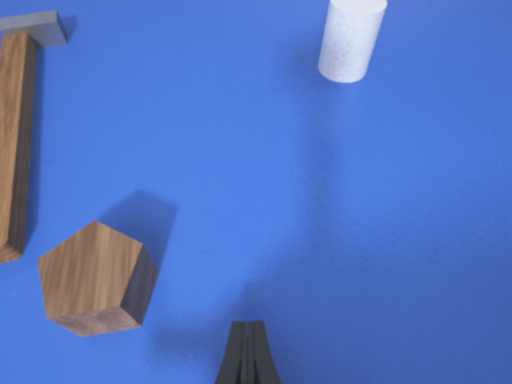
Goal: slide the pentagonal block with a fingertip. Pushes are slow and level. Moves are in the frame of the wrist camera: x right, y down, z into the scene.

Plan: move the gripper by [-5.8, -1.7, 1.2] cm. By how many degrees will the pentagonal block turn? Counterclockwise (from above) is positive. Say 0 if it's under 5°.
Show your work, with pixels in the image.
The push goes from [247, 336] to [124, 289].
In the image, it goes mostly left.
The center of mass is at [102, 281].
The push's line passes through the center of mass.
Pushing left, through the center of mass, slides it with almost no turn.
Answer: 0

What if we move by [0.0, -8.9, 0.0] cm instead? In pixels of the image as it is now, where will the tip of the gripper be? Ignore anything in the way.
[247, 131]

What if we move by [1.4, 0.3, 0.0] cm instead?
[279, 342]

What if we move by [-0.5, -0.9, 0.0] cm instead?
[237, 315]
